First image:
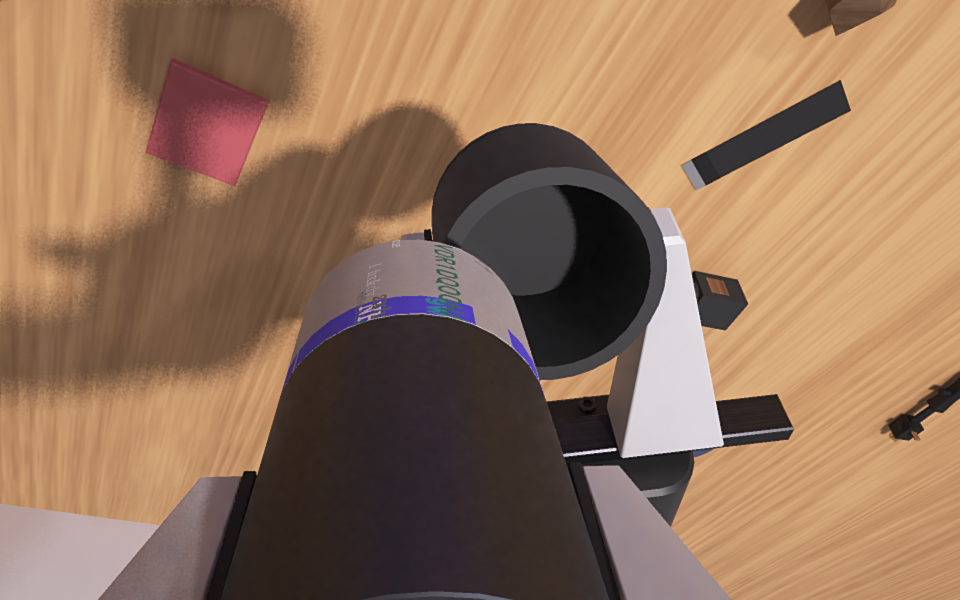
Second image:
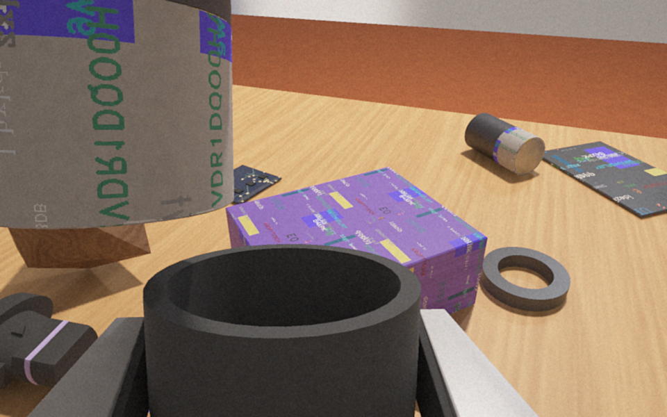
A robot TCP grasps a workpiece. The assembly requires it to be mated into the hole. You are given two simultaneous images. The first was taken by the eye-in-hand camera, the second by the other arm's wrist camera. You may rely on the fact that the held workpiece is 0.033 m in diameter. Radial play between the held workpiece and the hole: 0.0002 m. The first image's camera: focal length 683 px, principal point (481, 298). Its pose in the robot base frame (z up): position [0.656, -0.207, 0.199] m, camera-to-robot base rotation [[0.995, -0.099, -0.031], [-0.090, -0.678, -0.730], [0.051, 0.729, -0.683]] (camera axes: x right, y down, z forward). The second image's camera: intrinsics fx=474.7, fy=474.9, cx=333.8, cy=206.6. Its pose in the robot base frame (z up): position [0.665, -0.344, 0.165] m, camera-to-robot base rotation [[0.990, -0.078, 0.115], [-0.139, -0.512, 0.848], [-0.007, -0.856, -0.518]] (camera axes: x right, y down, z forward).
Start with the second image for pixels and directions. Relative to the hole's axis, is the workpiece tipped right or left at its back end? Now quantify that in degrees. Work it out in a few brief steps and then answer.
Tip at (107, 202)
20 mm back along its center line: (97, 45)
If it were straight, that would be at (96, 45)
The difference has a component of 1.4 px right
At about 8.77 px/mm, that's 1.4 / 8.77 = 0.2 mm
Its back end leans asin(0.2 / 20) = 1° that way, so its tip points left
=> Right, 1 degree
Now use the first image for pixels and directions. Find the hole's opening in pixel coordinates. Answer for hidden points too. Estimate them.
(552, 281)
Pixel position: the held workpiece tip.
(412, 340)
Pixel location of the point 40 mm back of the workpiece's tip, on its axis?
(415, 539)
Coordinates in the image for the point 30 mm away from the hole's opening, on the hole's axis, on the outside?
(595, 379)
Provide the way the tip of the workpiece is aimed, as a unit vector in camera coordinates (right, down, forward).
[-0.10, -0.44, 0.89]
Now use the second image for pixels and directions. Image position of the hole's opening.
(286, 278)
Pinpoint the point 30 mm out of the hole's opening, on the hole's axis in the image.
(285, 64)
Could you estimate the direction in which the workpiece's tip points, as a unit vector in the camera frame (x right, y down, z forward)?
[-0.02, 0.98, 0.18]
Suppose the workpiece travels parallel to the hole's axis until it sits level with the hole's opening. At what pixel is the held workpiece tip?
(113, 285)
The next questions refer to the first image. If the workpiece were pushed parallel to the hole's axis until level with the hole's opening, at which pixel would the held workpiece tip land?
(413, 306)
